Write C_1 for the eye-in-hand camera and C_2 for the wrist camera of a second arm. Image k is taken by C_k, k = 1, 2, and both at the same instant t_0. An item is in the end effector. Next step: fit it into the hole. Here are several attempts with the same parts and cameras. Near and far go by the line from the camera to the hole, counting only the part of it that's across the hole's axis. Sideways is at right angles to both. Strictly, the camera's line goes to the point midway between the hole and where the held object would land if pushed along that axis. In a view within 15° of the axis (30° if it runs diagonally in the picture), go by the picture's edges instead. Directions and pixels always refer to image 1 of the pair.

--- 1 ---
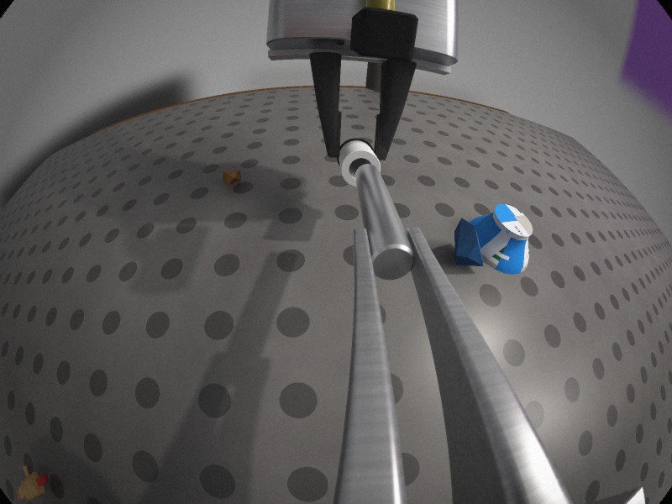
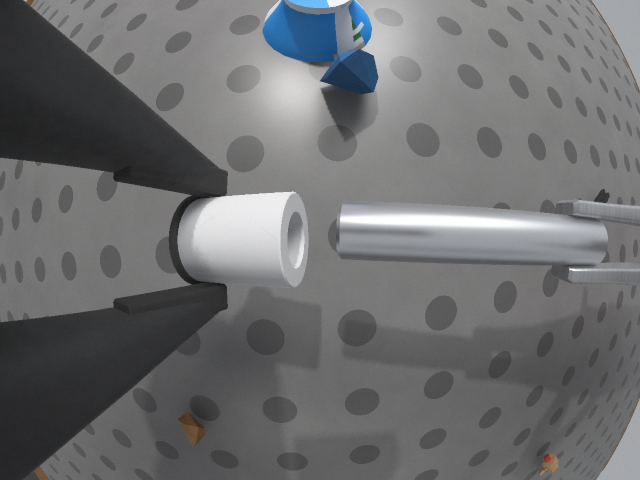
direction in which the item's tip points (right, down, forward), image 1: [0.01, -0.60, 0.80]

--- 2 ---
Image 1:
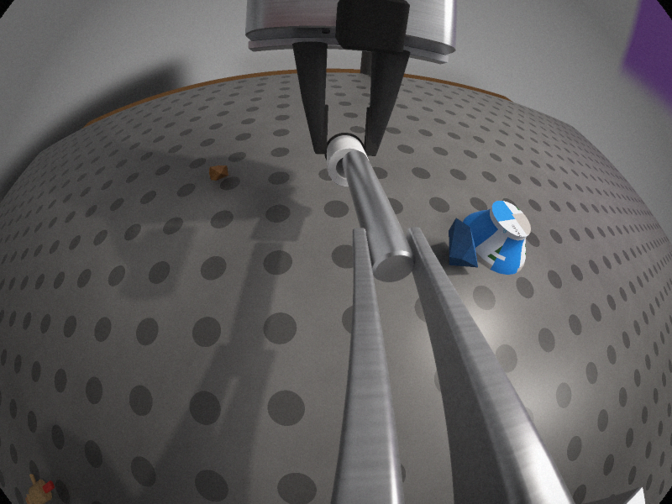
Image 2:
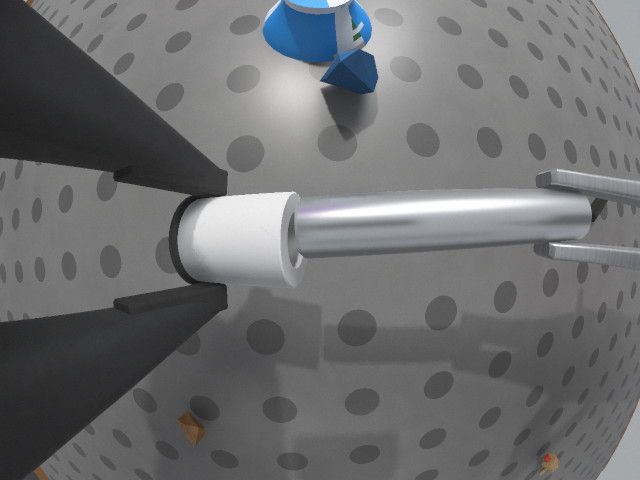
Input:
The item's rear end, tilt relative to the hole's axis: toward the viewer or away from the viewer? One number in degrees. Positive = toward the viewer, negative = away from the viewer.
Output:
-4
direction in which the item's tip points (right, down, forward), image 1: [-0.10, -0.70, 0.71]
